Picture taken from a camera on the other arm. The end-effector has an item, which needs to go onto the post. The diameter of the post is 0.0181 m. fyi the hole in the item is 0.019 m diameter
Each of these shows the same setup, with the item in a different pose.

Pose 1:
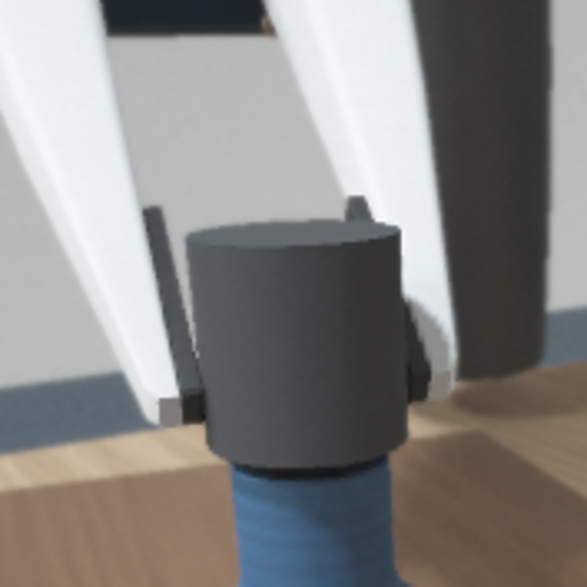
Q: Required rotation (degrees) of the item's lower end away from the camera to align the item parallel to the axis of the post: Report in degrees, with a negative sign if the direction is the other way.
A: 0.0
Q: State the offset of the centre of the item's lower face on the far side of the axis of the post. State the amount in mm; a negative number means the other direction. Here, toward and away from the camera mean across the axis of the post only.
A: 0.0
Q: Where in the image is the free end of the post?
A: (309,458)

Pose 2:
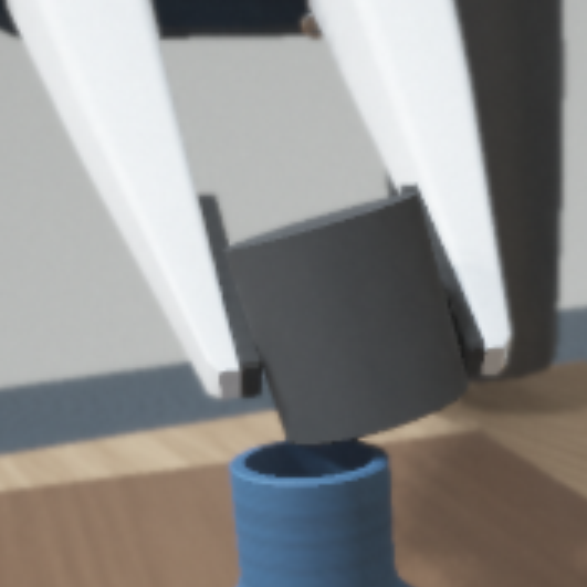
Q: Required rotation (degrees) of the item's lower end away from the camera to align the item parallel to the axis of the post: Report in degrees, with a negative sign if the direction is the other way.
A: 2.8
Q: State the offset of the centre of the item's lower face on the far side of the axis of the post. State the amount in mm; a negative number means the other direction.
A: 8.1
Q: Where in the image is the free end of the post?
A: (309,458)

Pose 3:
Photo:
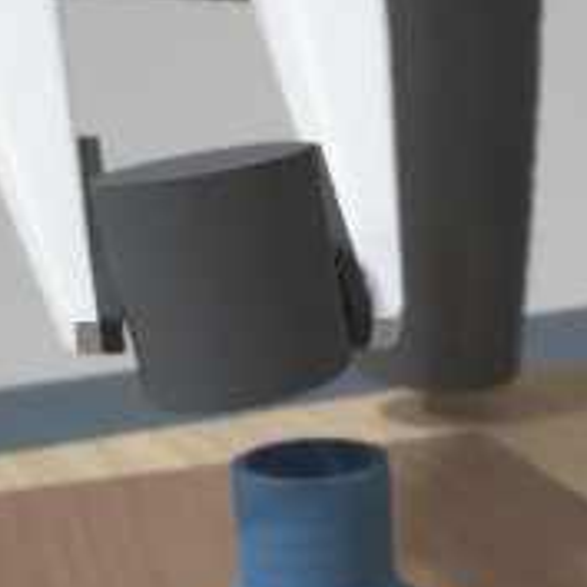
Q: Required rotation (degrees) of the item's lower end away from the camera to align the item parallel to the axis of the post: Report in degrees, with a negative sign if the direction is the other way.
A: -2.2
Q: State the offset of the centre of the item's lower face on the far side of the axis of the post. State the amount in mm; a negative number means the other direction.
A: -0.9
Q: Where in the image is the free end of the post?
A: (309,458)

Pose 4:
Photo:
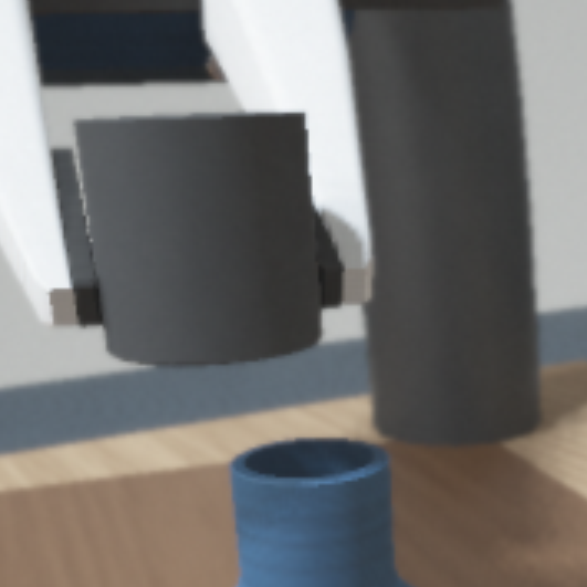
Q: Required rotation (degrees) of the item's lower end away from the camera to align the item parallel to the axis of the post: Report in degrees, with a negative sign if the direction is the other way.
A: 0.6
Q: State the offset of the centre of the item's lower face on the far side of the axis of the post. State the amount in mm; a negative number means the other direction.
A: -1.7
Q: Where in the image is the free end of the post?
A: (309,458)

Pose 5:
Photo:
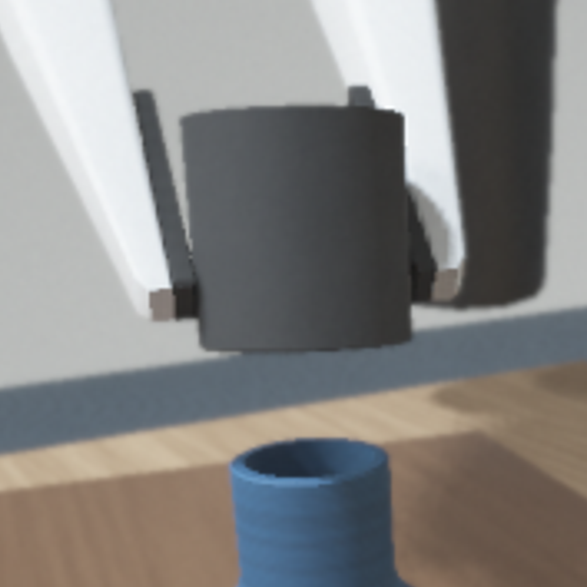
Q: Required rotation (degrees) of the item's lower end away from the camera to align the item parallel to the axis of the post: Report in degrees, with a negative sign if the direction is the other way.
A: 7.5
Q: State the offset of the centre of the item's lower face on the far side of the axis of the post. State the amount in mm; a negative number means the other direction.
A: -2.8
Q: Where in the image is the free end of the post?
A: (309,458)

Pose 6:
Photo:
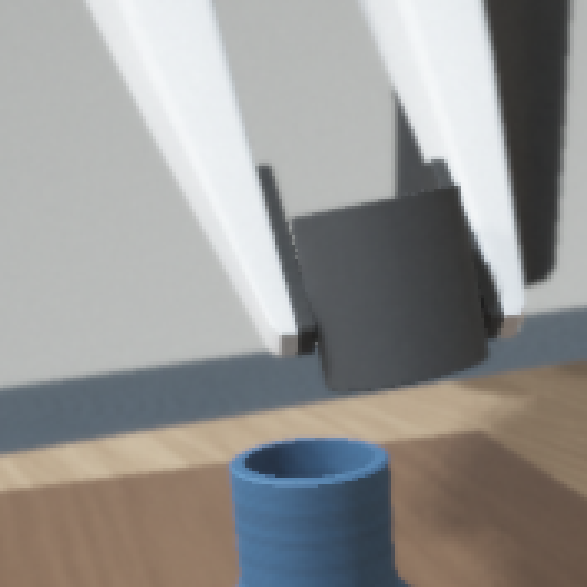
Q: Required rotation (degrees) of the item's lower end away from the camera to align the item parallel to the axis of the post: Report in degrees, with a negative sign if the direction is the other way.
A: 5.2
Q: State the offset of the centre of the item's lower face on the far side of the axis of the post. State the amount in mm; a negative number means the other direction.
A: 31.7
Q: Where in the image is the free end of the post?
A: (309,458)
